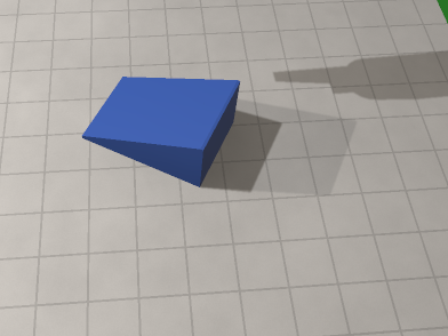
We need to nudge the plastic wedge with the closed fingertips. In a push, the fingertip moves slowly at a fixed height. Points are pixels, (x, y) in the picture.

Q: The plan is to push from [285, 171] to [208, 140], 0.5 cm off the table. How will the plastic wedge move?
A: It slides along with almost no turn.
